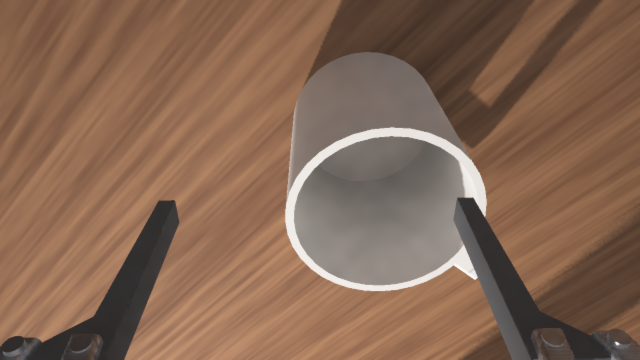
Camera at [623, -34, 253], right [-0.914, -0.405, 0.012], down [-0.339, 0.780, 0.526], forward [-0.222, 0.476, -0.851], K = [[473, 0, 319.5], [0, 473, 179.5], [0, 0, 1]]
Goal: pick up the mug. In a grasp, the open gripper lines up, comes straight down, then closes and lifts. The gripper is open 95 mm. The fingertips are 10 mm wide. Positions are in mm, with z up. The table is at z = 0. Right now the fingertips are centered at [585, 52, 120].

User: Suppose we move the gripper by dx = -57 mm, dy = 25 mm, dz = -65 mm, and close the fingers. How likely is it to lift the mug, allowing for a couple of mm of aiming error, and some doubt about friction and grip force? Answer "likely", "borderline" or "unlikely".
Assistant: borderline

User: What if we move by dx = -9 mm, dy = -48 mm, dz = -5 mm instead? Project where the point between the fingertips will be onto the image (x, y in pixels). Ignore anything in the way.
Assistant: [405, 93]

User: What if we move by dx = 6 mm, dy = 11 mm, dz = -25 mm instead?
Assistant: [290, 189]

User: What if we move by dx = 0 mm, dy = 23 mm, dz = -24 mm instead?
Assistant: [293, 219]

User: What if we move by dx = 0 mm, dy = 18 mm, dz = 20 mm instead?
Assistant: [294, 286]
